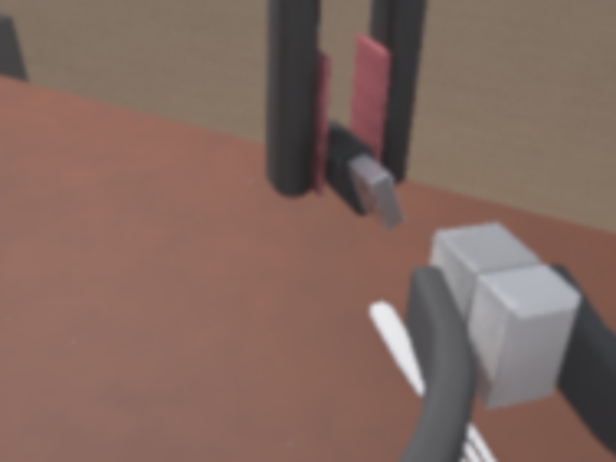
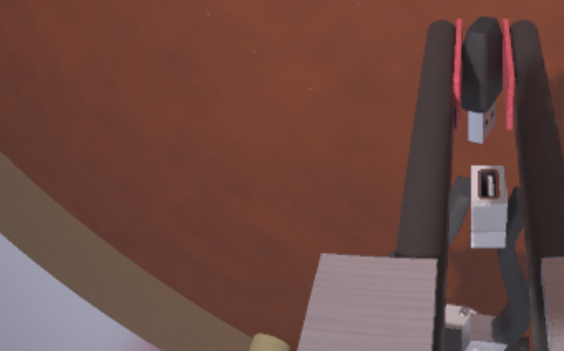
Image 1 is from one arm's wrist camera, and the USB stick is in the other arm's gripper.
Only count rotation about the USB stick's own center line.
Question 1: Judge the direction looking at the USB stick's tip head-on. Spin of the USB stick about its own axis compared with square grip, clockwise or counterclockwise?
counterclockwise
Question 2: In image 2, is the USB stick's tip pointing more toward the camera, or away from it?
away
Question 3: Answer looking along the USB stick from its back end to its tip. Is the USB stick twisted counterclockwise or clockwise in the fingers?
clockwise
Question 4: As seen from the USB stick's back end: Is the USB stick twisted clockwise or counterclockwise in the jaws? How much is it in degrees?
clockwise, 22°
